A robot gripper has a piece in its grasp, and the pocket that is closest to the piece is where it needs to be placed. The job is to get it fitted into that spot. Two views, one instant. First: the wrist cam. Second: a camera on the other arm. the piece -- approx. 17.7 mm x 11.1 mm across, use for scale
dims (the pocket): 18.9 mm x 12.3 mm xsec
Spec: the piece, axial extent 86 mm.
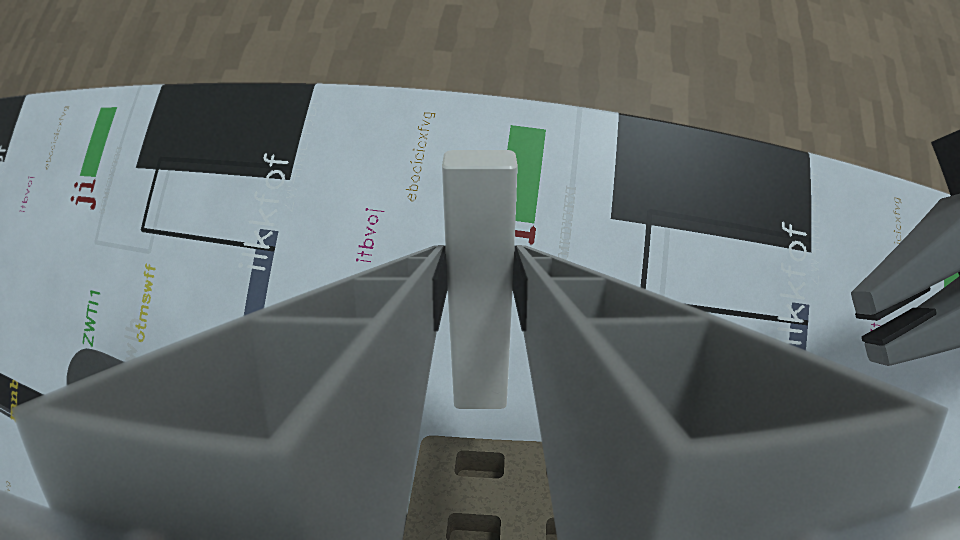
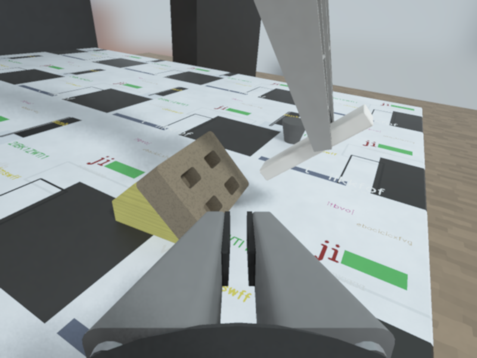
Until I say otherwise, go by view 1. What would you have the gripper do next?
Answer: Turn the piece 4 degrees clockwise, as seen from its rear end. Move the piece 3.4 mm toward the camera. Then slide it straight in.
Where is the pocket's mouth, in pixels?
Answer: (479, 464)
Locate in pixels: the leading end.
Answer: (480, 397)
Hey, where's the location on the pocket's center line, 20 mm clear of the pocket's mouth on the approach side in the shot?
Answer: (479, 434)
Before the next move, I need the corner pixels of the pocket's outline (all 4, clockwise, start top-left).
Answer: (457, 449), (505, 452), (503, 478), (453, 475)
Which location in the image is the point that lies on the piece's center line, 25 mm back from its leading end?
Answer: (480, 344)
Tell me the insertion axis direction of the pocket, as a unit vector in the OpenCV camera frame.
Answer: [0.00, 0.82, 0.58]
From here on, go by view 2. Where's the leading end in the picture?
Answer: (265, 171)
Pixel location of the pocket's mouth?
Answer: (231, 185)
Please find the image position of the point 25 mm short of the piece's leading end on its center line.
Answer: (291, 157)
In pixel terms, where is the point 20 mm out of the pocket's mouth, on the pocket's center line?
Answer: (248, 176)
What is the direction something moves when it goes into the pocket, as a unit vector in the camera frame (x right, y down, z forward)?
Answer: [-0.71, 0.40, 0.58]
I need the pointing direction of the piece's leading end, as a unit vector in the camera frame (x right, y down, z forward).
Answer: [-0.71, 0.40, 0.58]
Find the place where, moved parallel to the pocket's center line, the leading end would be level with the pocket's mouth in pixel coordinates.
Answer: (234, 188)
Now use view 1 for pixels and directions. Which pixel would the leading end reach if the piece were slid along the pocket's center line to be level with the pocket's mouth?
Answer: (480, 457)
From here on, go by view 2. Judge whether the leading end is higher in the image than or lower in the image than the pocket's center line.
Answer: Lower
